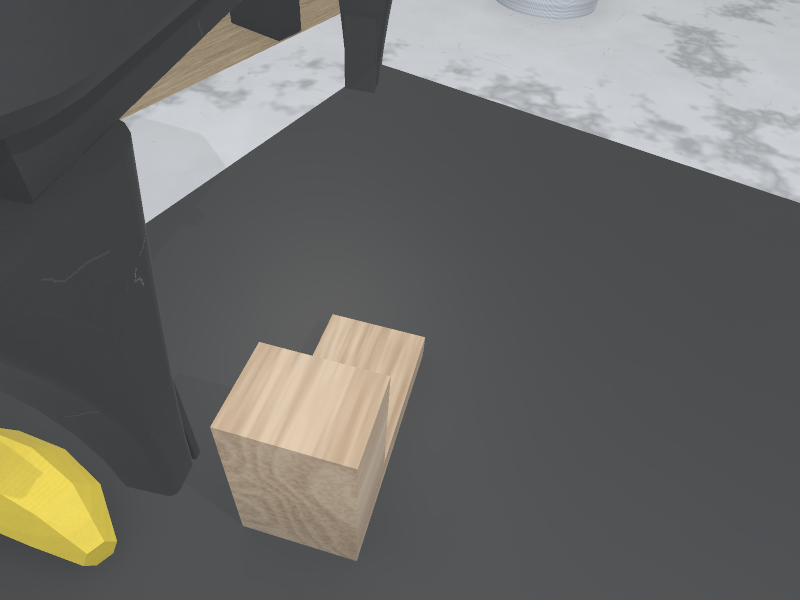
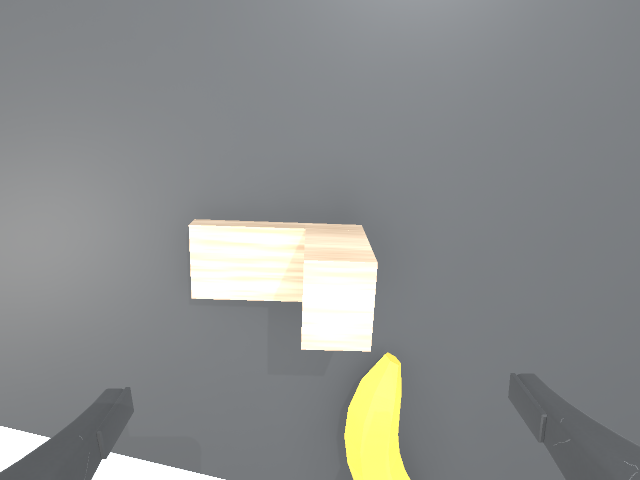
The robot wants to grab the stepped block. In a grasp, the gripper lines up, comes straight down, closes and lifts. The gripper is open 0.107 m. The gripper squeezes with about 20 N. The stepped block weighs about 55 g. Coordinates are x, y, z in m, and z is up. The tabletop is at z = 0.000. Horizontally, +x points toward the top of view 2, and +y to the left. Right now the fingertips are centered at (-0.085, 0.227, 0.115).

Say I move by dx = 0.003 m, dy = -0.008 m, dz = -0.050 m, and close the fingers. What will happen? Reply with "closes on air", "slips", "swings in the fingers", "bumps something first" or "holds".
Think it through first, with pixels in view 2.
Open fingertips: (200, 313) and (476, 304)
Their height above the table: 0.065 m
Way in: clear.
Between the pads: nothing. They close 0.005 m short of it.
Answer: closes on air
